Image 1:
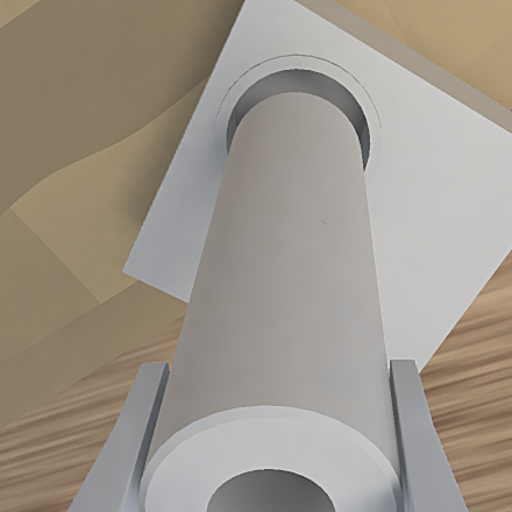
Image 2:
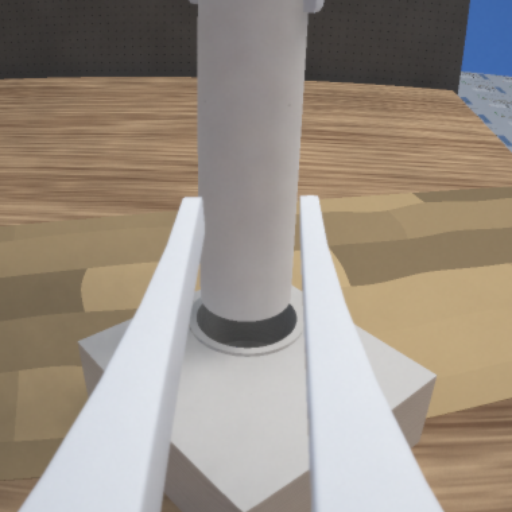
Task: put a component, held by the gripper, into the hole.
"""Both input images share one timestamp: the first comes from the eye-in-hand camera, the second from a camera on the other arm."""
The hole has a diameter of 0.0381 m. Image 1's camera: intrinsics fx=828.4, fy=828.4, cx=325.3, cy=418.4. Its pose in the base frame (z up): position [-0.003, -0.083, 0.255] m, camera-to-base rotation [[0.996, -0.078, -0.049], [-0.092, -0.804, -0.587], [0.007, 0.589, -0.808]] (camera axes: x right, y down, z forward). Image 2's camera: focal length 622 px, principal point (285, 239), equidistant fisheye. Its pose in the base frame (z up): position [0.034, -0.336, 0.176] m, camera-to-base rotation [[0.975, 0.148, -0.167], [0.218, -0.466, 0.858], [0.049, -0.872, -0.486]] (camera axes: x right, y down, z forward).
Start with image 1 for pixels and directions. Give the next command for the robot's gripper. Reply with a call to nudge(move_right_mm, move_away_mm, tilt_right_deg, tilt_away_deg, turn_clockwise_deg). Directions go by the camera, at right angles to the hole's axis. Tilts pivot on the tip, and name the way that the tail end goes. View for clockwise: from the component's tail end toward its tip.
nudge(0.3, -0.6, 0, 0, 0)
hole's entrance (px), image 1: (298, 145)
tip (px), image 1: (296, 160)
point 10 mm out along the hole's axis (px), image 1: (297, 157)
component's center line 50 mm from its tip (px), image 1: (290, 242)
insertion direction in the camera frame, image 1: [-0.01, -0.59, 0.81]
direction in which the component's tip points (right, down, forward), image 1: [-0.01, -0.59, 0.81]
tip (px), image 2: (245, 294)
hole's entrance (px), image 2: (246, 316)
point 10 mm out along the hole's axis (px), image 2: (247, 294)
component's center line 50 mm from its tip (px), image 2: (248, 168)
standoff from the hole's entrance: 10.3 mm
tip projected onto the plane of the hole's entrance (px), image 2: (245, 316)
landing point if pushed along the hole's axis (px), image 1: (297, 147)
